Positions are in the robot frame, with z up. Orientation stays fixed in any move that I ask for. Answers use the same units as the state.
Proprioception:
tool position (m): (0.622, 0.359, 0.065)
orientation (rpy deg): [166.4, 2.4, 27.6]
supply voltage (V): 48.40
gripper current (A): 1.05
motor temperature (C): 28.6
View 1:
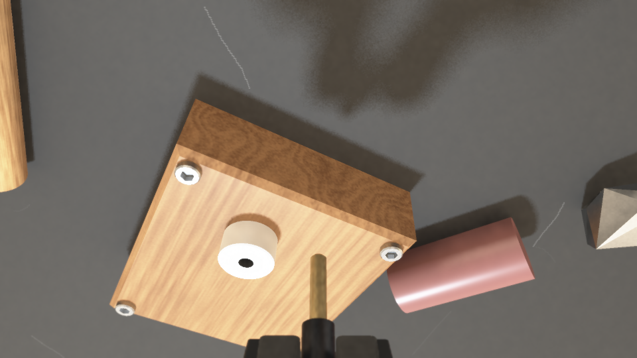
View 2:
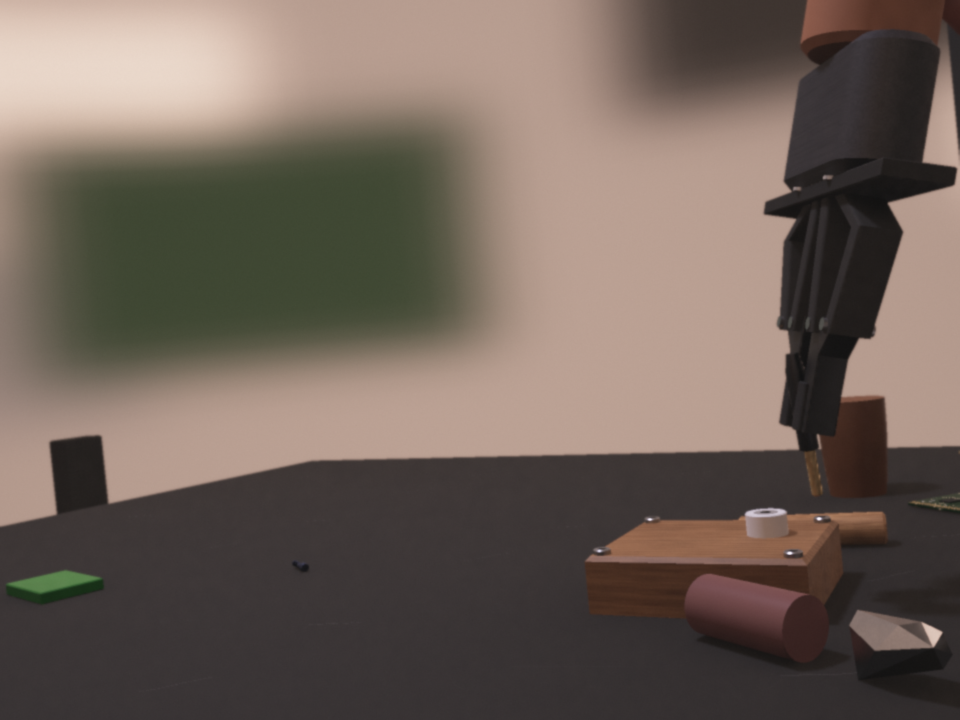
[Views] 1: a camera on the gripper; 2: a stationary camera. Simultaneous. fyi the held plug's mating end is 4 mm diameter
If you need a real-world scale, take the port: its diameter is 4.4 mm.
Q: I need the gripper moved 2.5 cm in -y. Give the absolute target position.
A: (0.622, 0.334, 0.065)
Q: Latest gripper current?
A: 1.05 A
